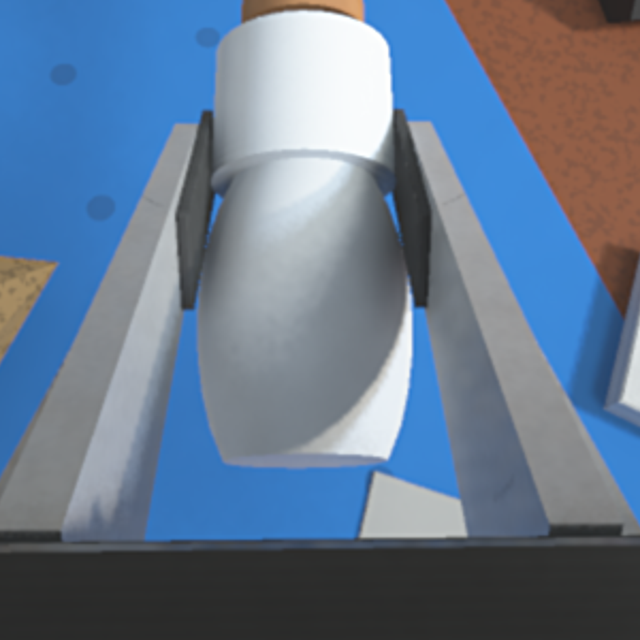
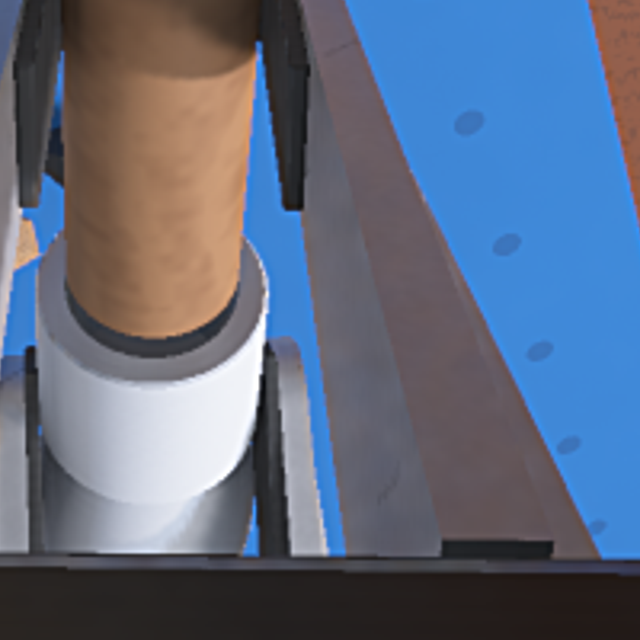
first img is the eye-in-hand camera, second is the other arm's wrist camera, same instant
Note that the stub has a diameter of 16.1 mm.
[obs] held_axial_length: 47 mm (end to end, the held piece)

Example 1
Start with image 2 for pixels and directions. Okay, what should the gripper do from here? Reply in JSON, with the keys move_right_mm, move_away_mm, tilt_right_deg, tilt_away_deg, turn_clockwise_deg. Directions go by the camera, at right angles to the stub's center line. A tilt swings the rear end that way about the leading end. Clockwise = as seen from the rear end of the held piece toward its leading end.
{"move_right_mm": 0.0, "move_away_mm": 0.0, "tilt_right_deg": 0, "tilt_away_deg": 0, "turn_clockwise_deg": 0}
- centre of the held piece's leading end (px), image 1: x=302, y=55
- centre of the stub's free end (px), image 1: x=302, y=36
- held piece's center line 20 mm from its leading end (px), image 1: x=303, y=204
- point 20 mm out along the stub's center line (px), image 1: x=303, y=182
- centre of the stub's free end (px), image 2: x=152, y=263
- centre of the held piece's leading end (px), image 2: x=151, y=283
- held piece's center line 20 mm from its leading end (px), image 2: x=146, y=415
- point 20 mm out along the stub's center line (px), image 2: x=147, y=398
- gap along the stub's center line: 3 mm
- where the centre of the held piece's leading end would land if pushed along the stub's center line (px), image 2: x=152, y=263
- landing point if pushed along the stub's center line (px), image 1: x=302, y=36
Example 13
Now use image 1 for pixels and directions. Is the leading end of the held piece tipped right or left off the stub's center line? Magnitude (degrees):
0°
